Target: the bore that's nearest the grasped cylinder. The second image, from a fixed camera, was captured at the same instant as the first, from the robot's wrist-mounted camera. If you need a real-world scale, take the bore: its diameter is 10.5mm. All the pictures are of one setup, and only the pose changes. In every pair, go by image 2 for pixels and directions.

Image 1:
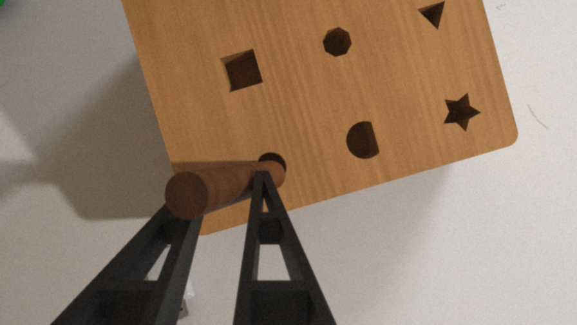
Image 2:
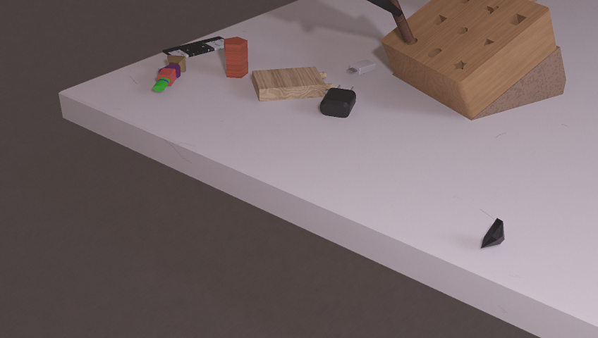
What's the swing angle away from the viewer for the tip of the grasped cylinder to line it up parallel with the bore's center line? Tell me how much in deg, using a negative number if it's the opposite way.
15
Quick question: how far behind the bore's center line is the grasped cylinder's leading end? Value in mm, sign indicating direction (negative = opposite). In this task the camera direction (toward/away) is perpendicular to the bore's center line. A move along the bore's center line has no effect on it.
-1
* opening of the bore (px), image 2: [411, 41]
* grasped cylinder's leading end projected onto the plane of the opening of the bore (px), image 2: [410, 42]
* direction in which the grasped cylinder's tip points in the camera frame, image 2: [0.44, 0.78, 0.45]
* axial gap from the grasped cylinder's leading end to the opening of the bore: 4 mm

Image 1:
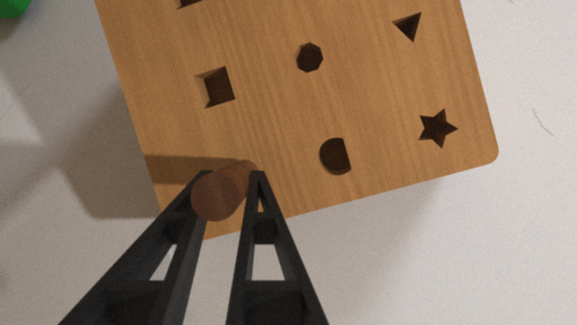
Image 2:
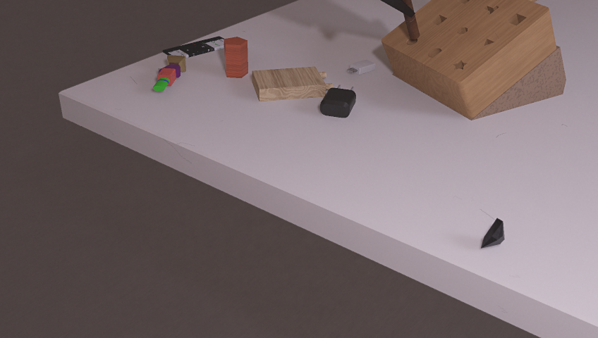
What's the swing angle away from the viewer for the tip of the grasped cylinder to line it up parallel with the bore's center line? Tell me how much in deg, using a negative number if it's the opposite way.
-6
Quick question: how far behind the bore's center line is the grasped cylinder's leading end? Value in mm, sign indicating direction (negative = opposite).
-1
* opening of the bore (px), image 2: [411, 41]
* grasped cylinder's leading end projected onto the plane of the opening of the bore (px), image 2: [416, 40]
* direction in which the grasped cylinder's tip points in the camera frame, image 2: [0.31, 0.59, 0.74]
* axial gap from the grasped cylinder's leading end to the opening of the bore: 5 mm

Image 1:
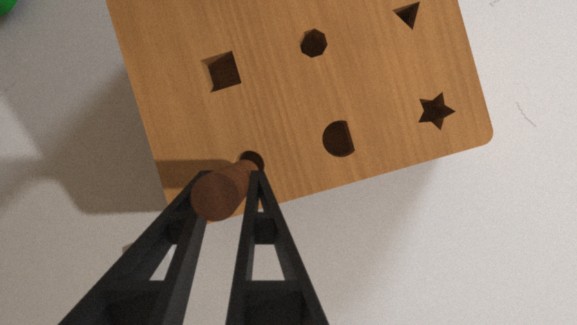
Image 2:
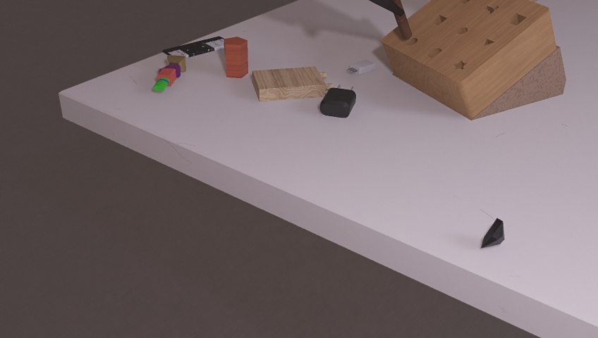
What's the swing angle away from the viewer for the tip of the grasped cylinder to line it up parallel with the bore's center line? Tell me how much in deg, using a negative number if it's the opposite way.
-3
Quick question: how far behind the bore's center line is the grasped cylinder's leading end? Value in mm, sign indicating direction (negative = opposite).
0
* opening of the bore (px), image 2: [411, 41]
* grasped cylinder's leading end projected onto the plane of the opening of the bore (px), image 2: [409, 42]
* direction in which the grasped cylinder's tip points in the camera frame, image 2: [0.37, 0.61, 0.70]
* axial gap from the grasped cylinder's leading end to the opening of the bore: 8 mm
